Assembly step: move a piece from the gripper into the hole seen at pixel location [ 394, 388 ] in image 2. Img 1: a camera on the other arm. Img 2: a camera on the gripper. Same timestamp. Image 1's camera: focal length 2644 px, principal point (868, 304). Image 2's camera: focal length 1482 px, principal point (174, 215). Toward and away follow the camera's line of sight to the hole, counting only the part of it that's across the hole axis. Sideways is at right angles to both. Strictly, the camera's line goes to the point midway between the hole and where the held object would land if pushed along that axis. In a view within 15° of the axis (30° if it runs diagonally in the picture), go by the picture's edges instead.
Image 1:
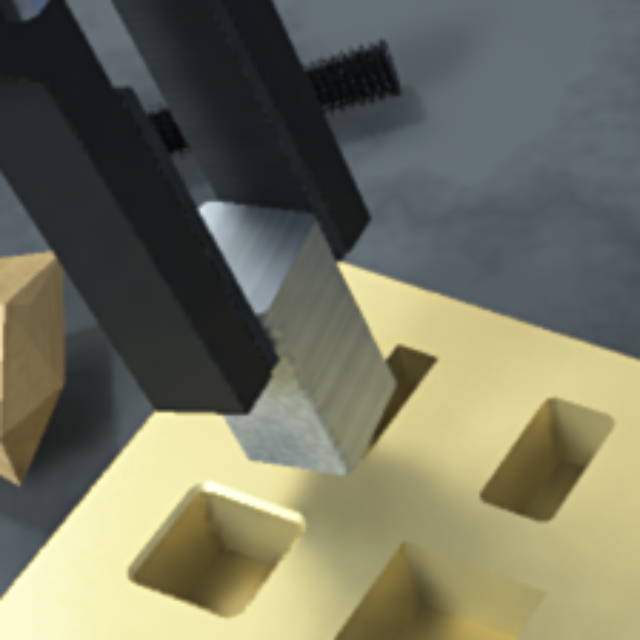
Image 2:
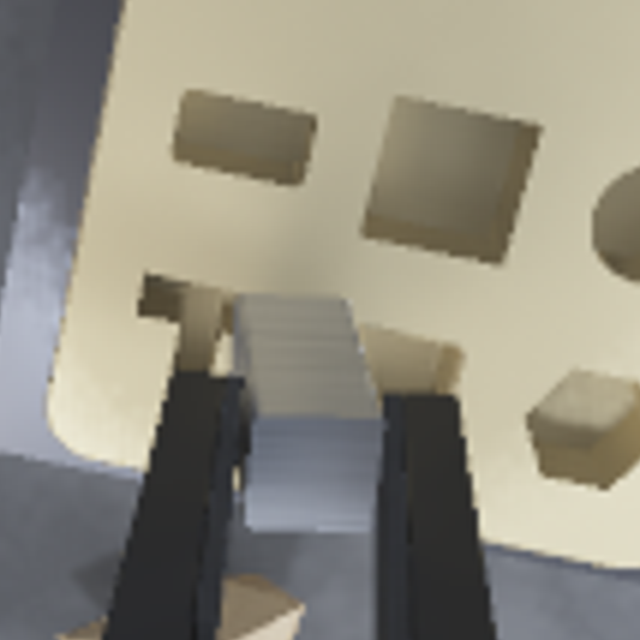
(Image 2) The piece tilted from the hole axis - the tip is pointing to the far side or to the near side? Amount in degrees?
Near side, 7 degrees
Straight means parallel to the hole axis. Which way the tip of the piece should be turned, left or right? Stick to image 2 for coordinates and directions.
It should be turned to the right.
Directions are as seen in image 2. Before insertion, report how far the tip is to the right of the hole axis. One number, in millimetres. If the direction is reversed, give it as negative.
-14
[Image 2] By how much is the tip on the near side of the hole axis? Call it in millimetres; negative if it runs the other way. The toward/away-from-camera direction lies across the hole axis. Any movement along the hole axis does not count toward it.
13
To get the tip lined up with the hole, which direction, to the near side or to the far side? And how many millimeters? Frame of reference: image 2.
Far side, 13 mm
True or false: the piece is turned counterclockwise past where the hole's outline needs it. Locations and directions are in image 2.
True
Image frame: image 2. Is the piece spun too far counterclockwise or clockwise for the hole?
Counterclockwise
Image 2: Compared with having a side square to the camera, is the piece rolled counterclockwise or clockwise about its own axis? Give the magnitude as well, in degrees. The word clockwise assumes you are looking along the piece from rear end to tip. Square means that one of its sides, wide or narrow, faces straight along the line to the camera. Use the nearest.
Clockwise, 16 degrees
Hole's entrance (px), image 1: (217, 548)
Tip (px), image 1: (321, 419)
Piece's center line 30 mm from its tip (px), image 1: (240, 269)
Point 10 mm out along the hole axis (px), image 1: (199, 500)
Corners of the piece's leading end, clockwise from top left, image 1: (291, 363), (399, 378), (351, 476), (242, 459)
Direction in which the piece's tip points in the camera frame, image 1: [0.16, 0.63, 0.76]
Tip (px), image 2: (287, 346)
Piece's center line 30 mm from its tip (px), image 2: (312, 463)
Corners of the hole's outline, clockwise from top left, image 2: (353, 326), (462, 349), (434, 449), (327, 427)
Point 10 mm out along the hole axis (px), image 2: (401, 417)
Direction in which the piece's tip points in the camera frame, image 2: [-0.03, -0.38, 0.92]
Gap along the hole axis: 9 mm
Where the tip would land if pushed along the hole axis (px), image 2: (285, 323)
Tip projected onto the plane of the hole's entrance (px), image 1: (334, 464)
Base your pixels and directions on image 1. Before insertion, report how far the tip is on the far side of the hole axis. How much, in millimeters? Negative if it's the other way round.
7
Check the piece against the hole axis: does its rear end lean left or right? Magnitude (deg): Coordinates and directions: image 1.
Left, 8 degrees
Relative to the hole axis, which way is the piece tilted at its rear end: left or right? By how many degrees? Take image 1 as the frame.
Left, 8 degrees
